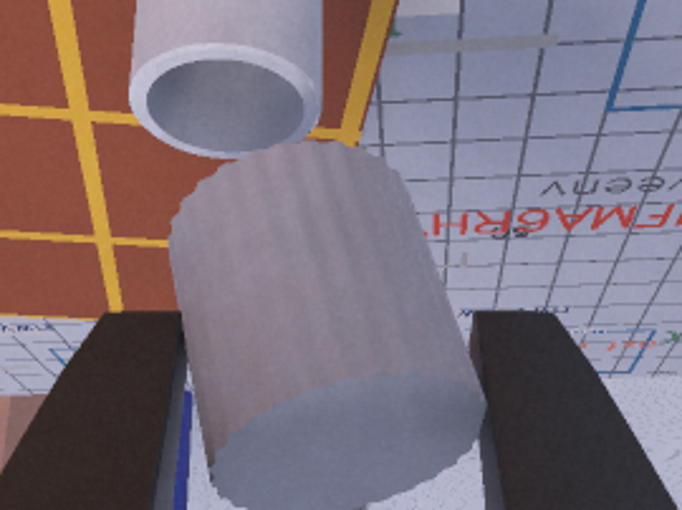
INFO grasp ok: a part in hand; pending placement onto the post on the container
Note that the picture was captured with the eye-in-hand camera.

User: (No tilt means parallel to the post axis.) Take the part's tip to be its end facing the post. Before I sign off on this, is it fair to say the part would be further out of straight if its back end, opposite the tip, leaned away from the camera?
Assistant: No
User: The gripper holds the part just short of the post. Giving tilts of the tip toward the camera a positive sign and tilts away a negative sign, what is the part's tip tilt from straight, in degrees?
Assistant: -13°
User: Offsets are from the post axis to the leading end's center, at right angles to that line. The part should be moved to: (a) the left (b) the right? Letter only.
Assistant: a
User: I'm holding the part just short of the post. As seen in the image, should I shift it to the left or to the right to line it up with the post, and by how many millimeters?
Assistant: To the left, 7.0 mm
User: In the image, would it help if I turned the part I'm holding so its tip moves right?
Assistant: Yes
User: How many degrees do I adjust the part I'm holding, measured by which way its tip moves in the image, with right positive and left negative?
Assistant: 12°
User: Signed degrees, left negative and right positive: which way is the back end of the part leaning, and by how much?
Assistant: +12°
